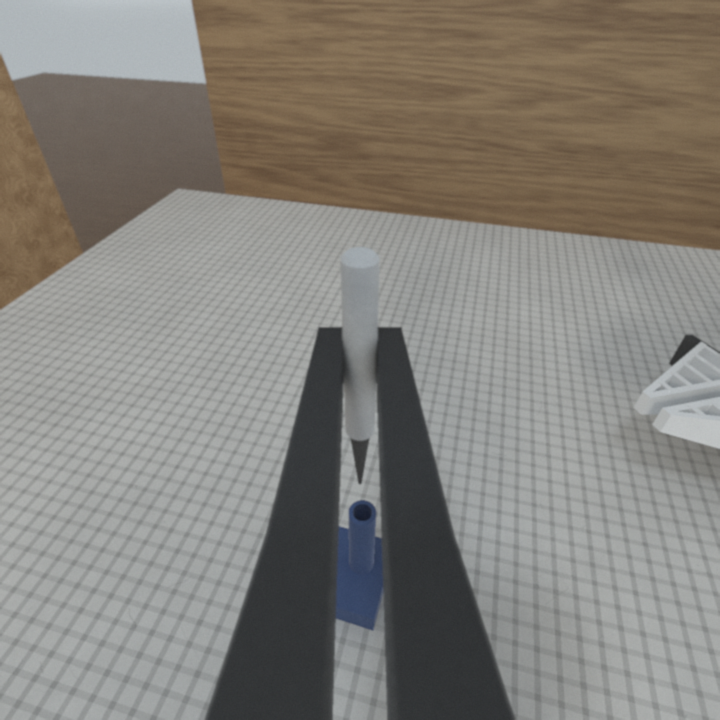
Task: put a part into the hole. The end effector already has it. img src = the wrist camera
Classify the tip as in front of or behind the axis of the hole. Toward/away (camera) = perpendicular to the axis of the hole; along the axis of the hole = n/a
in front
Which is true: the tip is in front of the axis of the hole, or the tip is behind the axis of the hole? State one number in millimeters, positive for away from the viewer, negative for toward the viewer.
-2.5
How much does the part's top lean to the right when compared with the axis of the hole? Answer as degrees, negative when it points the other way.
0
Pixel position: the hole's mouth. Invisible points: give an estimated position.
[362, 512]
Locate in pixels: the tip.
[359, 482]
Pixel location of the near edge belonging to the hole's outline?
[362, 521]
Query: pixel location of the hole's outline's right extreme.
[372, 512]
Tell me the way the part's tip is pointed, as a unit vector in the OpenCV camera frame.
[0.00, 0.76, 0.65]
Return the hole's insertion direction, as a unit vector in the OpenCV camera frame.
[-0.01, 0.76, 0.65]
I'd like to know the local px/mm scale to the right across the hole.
2.6
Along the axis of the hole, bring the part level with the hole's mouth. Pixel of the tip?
[359, 518]
